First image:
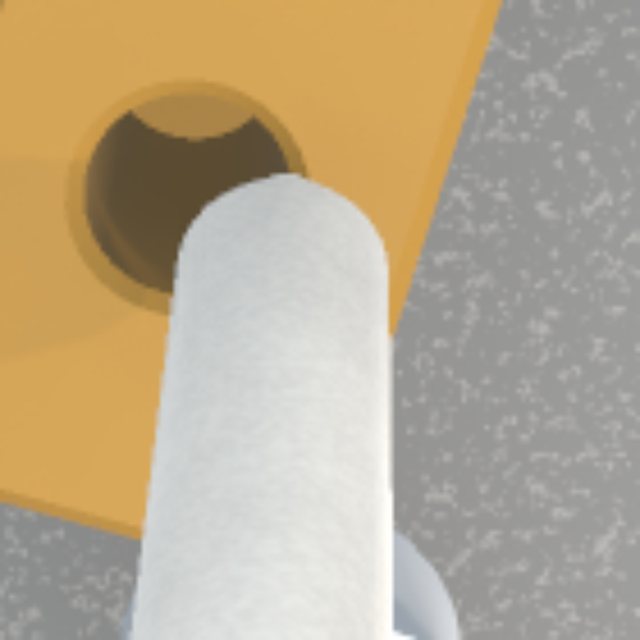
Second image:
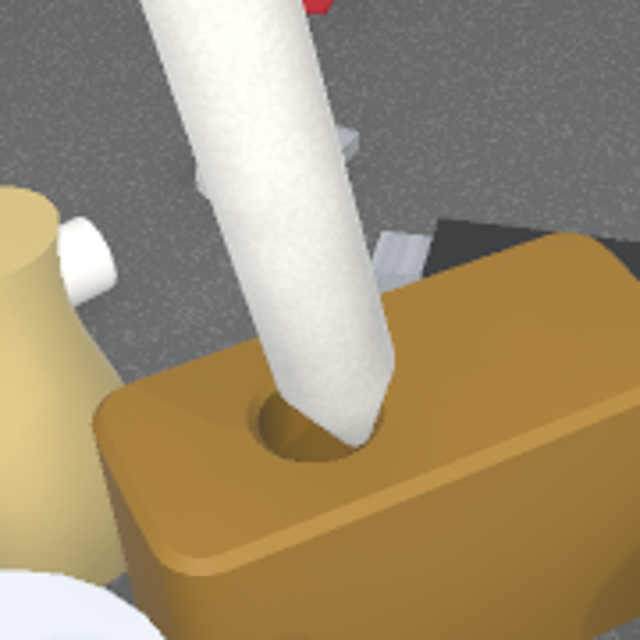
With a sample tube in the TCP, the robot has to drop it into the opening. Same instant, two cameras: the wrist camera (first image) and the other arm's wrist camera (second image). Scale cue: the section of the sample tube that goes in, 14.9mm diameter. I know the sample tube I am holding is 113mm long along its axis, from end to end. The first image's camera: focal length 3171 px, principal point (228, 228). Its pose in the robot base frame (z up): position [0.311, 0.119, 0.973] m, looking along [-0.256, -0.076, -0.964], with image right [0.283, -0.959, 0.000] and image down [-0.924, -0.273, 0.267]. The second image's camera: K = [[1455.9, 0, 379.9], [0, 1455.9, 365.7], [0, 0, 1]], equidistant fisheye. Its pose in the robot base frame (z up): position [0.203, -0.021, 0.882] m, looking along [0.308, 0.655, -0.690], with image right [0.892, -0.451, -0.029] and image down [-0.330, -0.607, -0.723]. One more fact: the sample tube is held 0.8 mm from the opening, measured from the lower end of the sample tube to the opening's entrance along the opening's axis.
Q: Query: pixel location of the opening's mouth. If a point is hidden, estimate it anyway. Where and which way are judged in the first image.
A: (187, 199)
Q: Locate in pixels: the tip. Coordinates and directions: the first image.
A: (286, 195)
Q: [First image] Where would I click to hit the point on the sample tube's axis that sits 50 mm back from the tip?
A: (267, 545)
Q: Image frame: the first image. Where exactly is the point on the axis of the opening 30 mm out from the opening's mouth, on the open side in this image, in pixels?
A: (182, 319)
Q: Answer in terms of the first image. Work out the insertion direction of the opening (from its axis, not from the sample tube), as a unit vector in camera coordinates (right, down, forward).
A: [0.00, -0.27, 0.96]
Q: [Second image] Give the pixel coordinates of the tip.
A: (355, 434)
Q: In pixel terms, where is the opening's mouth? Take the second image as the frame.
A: (315, 411)
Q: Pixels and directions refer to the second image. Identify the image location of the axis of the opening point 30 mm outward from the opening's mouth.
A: (300, 232)
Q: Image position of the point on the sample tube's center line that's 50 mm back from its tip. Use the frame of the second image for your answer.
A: (264, 138)
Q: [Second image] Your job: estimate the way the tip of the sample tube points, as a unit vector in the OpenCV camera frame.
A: [0.18, 0.65, 0.74]
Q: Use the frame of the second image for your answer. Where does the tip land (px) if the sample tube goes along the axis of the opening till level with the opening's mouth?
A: (356, 438)
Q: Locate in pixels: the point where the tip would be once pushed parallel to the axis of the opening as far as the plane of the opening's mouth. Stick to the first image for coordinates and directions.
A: (286, 193)
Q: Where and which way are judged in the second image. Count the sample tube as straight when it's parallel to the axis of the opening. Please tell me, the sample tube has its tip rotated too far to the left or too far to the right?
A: Too far to the right.
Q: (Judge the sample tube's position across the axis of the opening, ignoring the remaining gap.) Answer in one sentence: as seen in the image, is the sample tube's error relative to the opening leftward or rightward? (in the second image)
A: Its error is rightward.
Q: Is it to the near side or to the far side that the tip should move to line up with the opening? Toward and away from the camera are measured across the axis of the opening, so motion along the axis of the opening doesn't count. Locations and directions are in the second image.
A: Far side
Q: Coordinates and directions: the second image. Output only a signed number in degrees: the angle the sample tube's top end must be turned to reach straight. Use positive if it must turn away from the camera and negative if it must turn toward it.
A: 4
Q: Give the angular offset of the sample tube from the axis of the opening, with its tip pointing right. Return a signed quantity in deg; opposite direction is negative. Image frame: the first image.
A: 2
